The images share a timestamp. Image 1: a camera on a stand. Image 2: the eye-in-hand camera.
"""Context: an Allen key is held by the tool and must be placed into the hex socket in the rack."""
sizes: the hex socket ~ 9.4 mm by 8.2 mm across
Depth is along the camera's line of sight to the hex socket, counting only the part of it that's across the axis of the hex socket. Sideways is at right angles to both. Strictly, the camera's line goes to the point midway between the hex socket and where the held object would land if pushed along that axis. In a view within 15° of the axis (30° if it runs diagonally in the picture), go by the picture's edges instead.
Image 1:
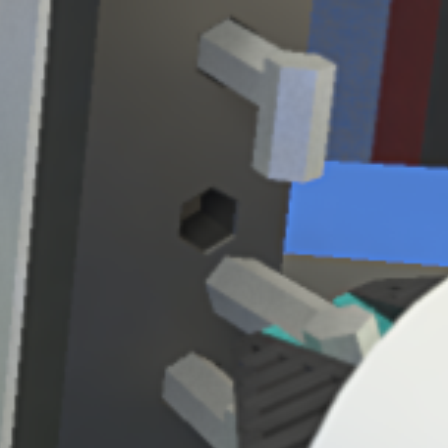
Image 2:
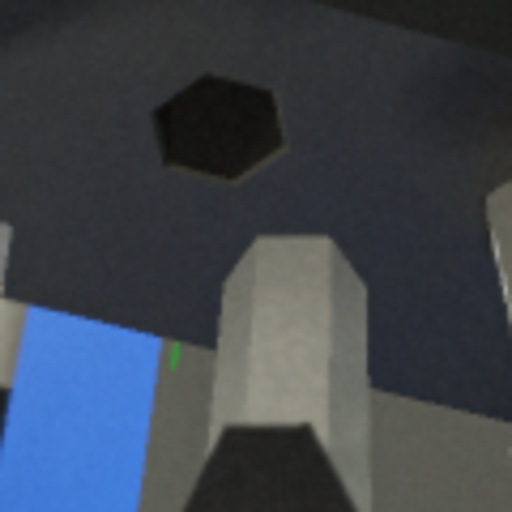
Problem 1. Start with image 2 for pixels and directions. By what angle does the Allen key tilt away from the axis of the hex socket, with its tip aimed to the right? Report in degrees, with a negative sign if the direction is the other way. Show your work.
Tip at (295, 279)
10 mm back along its center line: (290, 408)
If it were straight, that would be at (304, 412)
The difference has a component of 14.4 px to the left
At about 17.49 px/mm, that's 14.4 / 17.49 = 0.8 mm
Its back end leans asin(0.8 / 10) = 5° that way, so its tip points to the right
Answer: 5
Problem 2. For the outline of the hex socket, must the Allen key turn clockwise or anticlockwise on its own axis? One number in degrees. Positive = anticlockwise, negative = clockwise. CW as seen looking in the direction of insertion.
-21
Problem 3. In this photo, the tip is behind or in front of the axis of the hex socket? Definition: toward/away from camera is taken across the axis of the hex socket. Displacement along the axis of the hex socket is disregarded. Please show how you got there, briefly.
Image 2: tip at (295, 279), hex socket at (220, 131)
Image 1: tip at (232, 284), hex socket at (208, 220)
Let g be the gap along the axis, d the offset away from image 2's camera, and s the offset to the right in image 2
s ≈ 4.5 mm
In image 2 it looks 9.0 mm out along the axis: 0.65 g + 0.76 d - 0.02 s = 9.0
In image 1 it looks 7.7 mm out along the axis: 0.55 g - 0.44 d + 0.71 s = 7.7
Solving: g = 10.5 mm, d = 2.9 mm
Answer: behind
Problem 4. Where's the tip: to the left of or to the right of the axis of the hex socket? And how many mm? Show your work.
Tip at (295, 279), hex socket at (220, 131)
Gap along the axis ≈ 10.6 mm
Pushed straight in, it lands at (286, 162)
Its miss has a component of 64.6 px to the right
Scale that way ≈ 14.44 px/mm
Offset = 64.6 / 14.44 = 4.5 mm
Answer: right, 4.5 mm
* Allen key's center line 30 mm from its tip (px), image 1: (345, 353)
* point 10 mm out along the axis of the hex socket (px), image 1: (242, 246)
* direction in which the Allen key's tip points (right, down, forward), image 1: [-0.28, -0.17, 0.95]
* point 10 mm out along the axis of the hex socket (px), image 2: (222, 239)
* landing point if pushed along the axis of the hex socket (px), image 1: (198, 256)
